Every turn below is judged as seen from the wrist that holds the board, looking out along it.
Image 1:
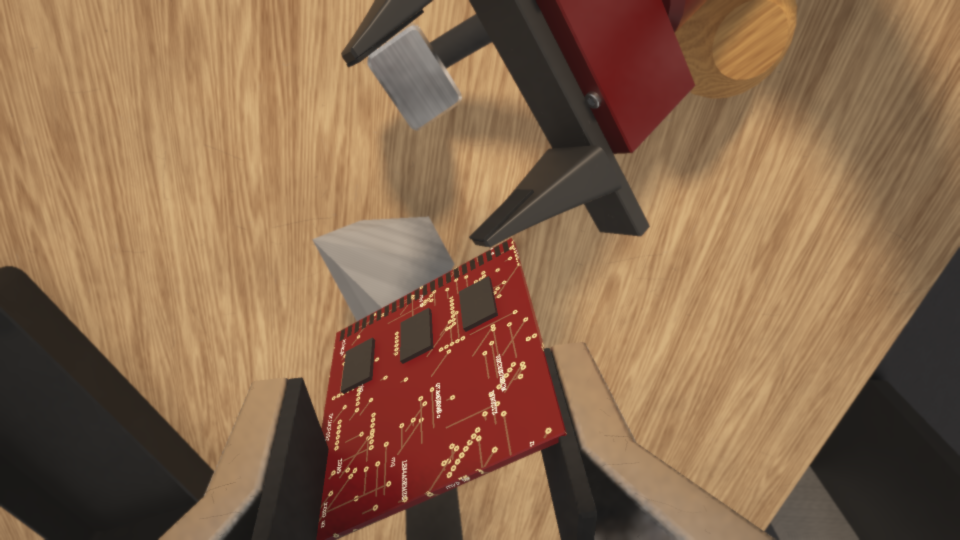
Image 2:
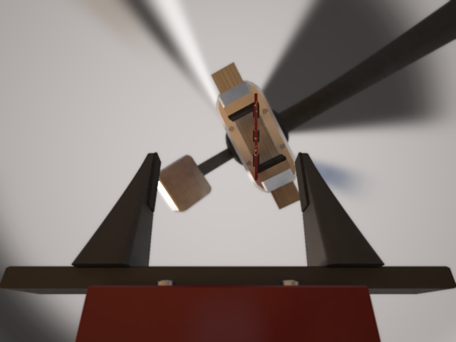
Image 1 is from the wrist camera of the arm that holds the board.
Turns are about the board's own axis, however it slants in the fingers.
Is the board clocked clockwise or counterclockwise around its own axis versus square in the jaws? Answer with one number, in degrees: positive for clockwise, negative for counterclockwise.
-26
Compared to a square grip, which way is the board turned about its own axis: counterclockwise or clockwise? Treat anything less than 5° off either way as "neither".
Counterclockwise
